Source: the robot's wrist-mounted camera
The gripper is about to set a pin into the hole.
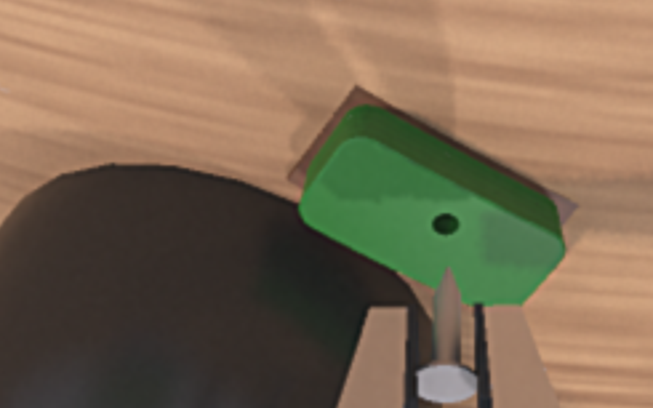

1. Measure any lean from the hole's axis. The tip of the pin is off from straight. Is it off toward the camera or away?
toward
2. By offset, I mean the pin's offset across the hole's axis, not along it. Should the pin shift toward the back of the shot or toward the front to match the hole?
Toward the back
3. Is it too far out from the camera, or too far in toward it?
Too far in toward the camera, 1.5 mm.
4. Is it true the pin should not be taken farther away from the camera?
No
